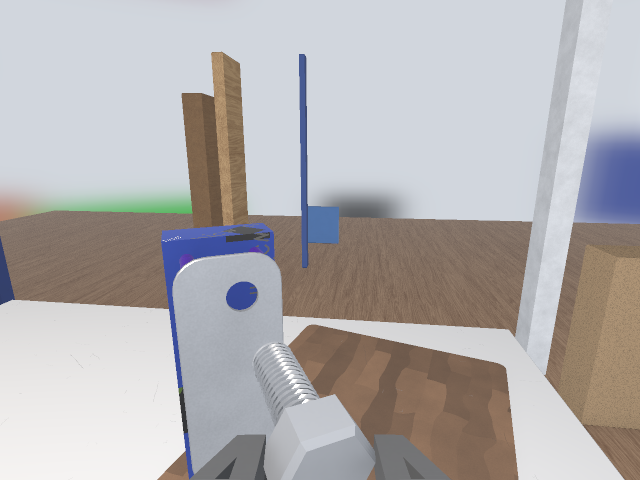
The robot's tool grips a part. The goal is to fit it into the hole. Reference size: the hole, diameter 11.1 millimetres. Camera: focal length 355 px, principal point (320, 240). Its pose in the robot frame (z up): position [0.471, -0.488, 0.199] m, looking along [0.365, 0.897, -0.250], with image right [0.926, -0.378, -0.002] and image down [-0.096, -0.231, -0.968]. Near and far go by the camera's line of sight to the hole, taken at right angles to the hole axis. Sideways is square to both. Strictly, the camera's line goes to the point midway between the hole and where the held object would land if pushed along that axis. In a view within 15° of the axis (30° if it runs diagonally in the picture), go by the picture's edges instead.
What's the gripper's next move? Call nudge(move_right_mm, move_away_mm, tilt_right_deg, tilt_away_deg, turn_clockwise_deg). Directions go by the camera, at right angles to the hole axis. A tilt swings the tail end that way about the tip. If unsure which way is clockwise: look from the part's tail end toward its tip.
nudge(0.2, 0.4, 0, 0, 0)
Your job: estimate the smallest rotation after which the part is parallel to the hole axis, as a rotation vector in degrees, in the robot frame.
[0, 0, 0]
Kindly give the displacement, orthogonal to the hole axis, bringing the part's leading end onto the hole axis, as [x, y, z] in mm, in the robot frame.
[0.3, 0.0, -0.3]
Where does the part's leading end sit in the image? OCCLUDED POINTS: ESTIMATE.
(271, 359)
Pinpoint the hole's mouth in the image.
(242, 296)
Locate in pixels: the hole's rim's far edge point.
(248, 309)
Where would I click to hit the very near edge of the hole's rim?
(236, 283)
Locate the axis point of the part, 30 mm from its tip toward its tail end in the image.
(319, 456)
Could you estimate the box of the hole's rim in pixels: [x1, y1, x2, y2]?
[226, 281, 258, 311]
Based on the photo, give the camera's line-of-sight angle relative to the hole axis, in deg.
25°
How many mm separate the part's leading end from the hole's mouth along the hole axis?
40.7 mm
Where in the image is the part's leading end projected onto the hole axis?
(273, 359)
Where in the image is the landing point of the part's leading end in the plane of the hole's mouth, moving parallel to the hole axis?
(241, 296)
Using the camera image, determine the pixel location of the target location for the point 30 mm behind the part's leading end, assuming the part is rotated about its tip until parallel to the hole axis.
(318, 456)
